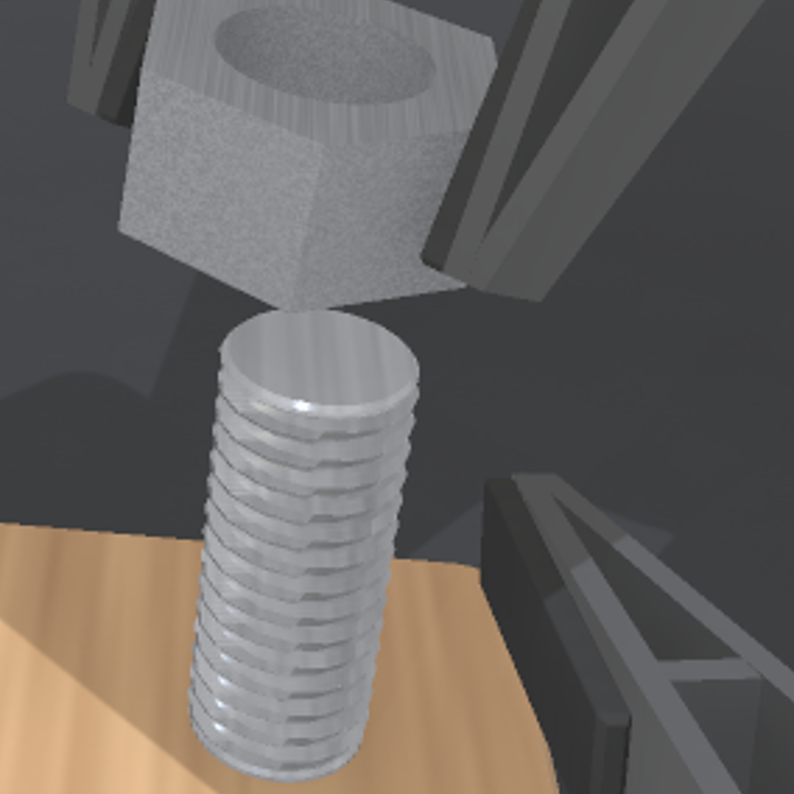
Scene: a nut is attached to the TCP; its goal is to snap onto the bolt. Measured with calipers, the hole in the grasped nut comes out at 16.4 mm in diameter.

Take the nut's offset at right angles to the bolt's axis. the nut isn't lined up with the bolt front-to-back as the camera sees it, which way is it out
back, away from the camera
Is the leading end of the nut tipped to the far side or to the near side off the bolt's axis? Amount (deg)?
3° to the far side
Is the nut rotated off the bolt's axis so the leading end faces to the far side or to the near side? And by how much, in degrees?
3° to the far side
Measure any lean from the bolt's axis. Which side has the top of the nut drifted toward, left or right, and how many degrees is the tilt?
Right, 5°
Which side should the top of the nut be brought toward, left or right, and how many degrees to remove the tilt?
Left, 5°
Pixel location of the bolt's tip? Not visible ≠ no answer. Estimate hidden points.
(320,354)
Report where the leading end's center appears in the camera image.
(291,211)
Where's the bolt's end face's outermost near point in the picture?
(316,404)
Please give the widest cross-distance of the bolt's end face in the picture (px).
187
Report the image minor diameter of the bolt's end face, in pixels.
95
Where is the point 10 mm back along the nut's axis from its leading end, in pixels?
(315,96)
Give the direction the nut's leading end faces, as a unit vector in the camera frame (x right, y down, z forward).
[-0.10, 0.86, 0.50]
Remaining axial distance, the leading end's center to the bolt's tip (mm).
11.0 mm
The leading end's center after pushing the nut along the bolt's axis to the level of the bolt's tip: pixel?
(278,334)
